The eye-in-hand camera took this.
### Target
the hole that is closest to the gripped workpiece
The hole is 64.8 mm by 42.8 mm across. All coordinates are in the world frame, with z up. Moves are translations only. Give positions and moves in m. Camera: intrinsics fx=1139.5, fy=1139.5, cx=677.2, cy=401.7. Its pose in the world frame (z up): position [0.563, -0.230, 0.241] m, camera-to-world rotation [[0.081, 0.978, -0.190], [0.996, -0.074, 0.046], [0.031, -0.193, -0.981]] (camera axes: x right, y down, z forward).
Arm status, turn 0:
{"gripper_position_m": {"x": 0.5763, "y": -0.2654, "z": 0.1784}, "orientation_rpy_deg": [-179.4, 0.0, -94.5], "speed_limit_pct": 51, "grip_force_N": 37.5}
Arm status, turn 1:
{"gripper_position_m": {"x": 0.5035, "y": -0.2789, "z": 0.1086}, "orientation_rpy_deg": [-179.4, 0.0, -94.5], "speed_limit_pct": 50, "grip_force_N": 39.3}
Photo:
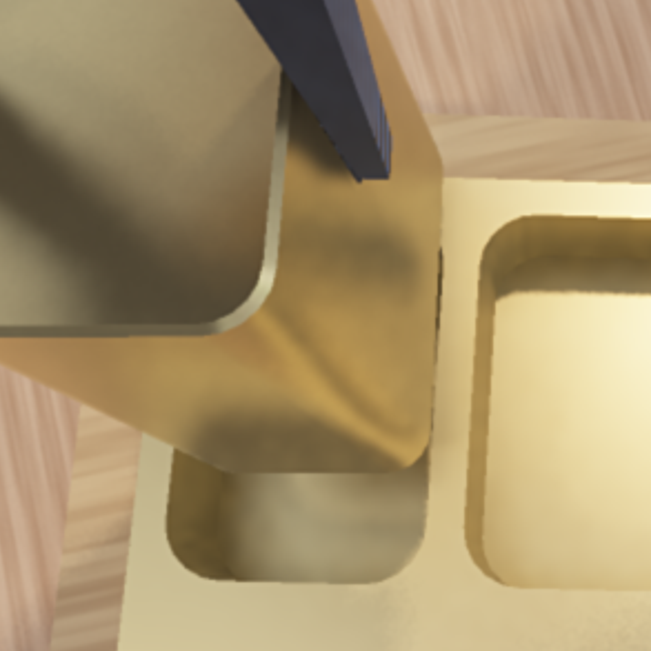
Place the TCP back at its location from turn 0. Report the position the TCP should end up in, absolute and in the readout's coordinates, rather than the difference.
{"x": 0.5763, "y": -0.2654, "z": 0.1784}
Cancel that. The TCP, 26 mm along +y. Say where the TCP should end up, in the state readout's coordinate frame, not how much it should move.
{"x": 0.5035, "y": -0.2529, "z": 0.1086}
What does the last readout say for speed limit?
50%
